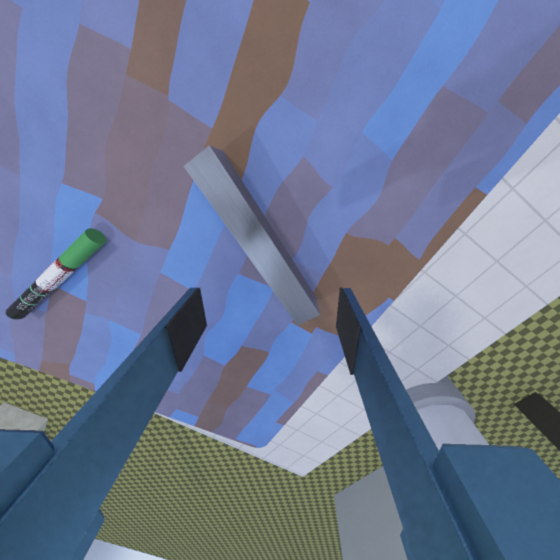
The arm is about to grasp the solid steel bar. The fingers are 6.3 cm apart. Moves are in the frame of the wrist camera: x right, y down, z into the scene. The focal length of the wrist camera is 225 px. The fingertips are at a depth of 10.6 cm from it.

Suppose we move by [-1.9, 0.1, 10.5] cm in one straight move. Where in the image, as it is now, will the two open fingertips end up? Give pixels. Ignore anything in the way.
[221, 295] and [288, 295]

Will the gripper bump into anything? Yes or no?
Yes
